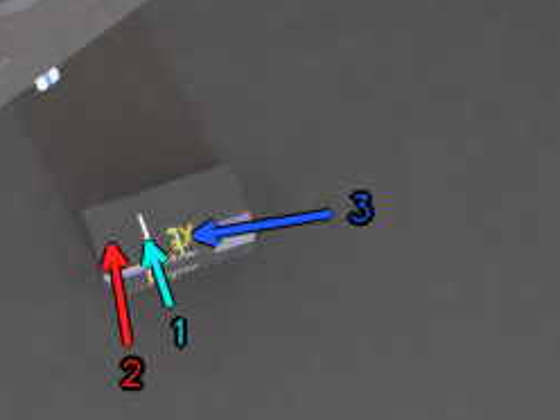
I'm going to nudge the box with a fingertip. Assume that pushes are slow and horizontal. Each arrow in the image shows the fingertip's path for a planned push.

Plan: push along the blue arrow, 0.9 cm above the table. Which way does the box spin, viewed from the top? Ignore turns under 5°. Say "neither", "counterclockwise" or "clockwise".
neither
